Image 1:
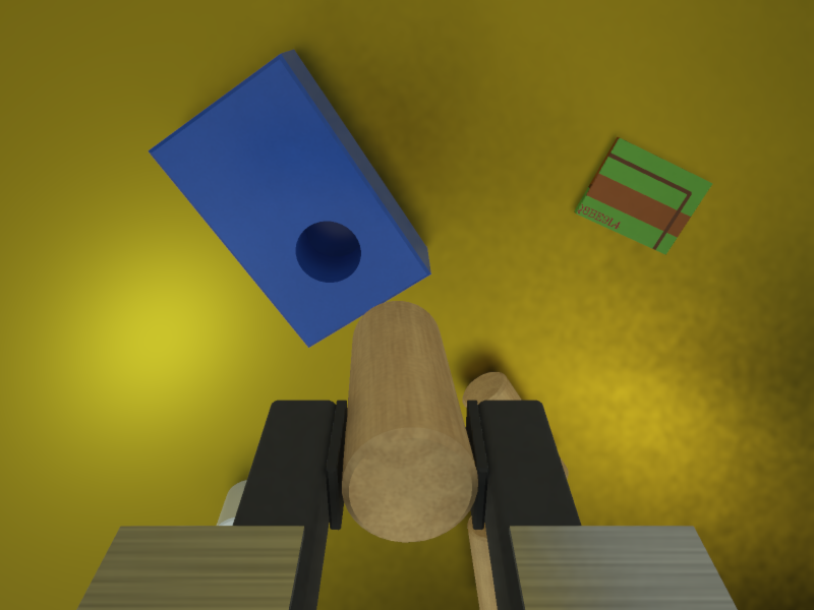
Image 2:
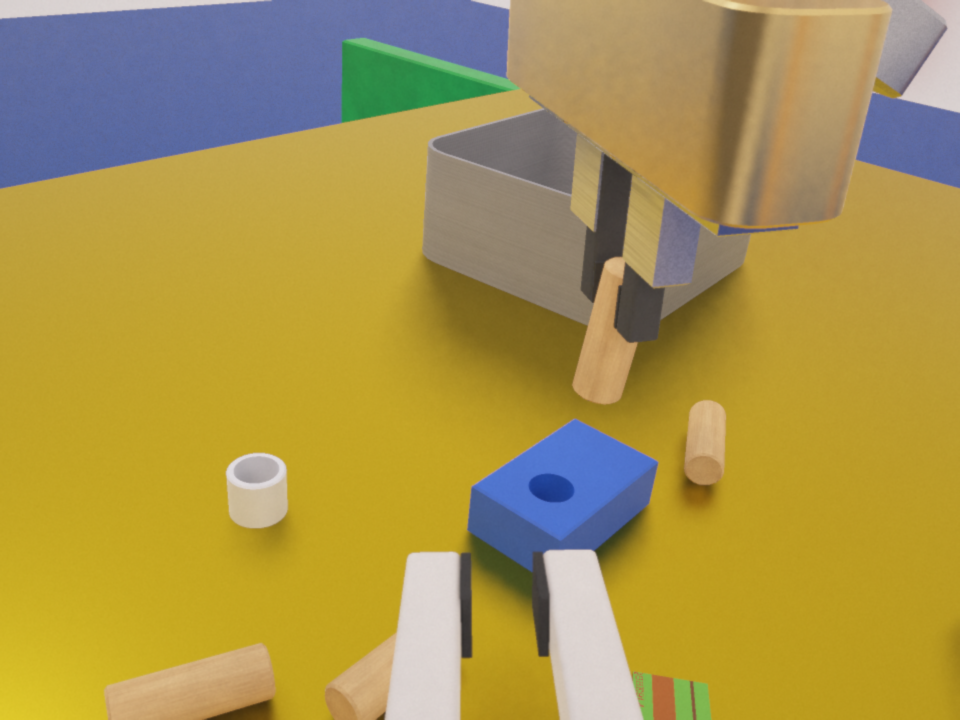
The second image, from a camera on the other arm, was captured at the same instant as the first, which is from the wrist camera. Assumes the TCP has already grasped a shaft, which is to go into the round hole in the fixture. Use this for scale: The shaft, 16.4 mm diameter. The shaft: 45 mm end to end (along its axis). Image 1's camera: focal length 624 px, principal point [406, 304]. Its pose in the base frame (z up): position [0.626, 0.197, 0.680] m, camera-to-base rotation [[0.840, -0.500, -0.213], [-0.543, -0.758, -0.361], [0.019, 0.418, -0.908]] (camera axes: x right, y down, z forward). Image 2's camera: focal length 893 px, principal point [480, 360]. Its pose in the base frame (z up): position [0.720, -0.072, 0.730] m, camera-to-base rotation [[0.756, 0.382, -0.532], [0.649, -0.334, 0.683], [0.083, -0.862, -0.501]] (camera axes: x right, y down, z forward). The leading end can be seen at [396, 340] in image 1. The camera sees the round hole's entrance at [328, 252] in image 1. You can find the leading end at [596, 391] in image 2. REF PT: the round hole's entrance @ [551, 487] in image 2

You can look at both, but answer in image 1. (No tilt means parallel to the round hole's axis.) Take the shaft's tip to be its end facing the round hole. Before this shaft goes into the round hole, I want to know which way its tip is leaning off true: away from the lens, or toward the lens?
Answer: Away from the lens
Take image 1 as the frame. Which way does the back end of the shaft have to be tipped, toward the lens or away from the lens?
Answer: Away from the lens
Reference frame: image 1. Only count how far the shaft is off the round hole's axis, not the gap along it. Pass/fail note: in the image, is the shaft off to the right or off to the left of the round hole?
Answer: Off to the right
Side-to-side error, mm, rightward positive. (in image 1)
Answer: 17 mm
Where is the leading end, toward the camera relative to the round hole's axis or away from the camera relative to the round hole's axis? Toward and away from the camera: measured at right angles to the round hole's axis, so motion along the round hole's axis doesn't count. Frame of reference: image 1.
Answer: toward
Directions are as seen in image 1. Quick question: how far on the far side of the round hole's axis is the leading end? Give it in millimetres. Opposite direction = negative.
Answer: -5
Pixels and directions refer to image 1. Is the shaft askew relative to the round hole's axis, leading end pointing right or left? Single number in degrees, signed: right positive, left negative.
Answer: -1
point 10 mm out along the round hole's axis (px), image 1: [324, 266]
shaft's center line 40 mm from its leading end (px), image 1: [408, 465]
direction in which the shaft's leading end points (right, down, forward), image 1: [-0.05, -0.34, 0.94]
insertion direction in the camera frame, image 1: [-0.02, -0.42, 0.91]
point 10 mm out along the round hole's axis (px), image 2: [554, 466]
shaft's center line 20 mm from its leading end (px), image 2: [611, 339]
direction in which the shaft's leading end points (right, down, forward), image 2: [-0.17, 0.85, 0.50]
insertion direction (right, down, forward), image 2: [-0.08, 0.86, 0.50]
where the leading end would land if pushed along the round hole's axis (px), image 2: [574, 518]
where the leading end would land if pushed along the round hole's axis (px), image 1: [395, 244]
